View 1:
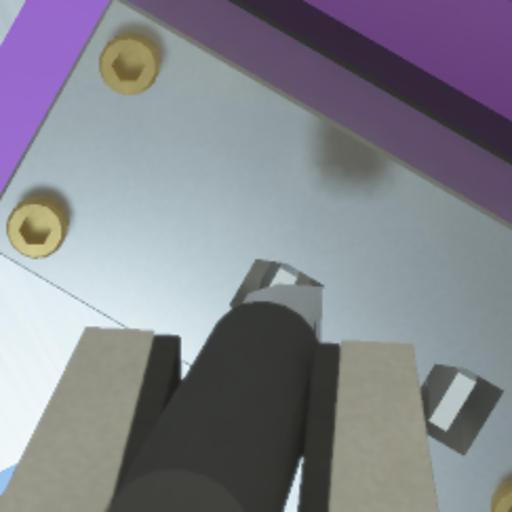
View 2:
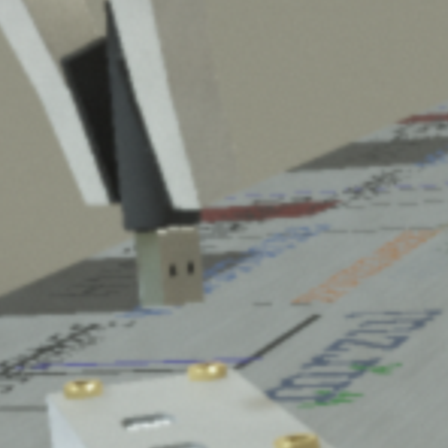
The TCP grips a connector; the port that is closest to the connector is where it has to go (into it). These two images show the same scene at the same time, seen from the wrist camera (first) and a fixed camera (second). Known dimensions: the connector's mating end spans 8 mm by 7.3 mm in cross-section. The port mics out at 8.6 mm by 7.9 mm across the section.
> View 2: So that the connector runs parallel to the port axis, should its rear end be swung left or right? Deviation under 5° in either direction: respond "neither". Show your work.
Leading end at (169, 306)
10 mm back along its center line: (164, 241)
If it were straight, that would be at (163, 242)
The difference has a component of 1.3 px right
At about 6.55 px/mm, that's 1.3 / 6.55 = 0.2 mm
Its rear end leans asin(0.2 / 10) = 1° that way, so its leading end points left
Final answer: neither

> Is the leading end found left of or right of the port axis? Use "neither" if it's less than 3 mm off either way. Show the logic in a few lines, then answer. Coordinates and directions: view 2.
Leading end at (169, 306), port at (148, 420)
Gap along the axis ≈ 17.2 mm
Pushed straight in, it lands at (181, 415)
Its miss has a component of 33.5 px right
Scale that way ≈ 6.47 px/mm
Offset = 33.5 / 6.47 = 5.2 mm
Final answer: right

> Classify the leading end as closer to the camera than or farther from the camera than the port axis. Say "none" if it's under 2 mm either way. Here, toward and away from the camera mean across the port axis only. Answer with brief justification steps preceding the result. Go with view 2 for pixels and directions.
View 2: leading end at (169, 306), port at (148, 420)
View 1: leading end at (284, 324), port at (273, 300)
Let g be the gap along the axis, d the offset away from view 2's camera, and s the offset to the right in view 2
s ≈ 5.2 mm
In view 2 it looks 16.9 mm out along the axis: 0.98 g + 0.21 d = 16.9
In view 1 it looks 1.6 mm across the axis (right is positive): -0.9 d + 0.44 s = 1.6
Solving: g = 17.1 mm, d = 0.8 mm
Final answer: none

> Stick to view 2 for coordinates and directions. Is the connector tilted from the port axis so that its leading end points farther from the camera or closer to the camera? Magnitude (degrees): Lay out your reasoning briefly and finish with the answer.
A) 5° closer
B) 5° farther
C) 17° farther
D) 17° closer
If it were straight, the connector would be seen about 81° from end-on
It's seen about 86° from end-on
Its rear end leans 86 - 81 = 5° farther from the camera, so its leading end points closer to the camera
Final answer: A

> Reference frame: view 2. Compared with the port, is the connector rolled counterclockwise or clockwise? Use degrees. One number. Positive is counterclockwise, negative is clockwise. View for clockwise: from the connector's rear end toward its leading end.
28
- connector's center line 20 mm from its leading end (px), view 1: (249, 402)
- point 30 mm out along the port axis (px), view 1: (242, 432)
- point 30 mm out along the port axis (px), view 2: (127, 228)
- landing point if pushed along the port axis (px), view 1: (298, 260)
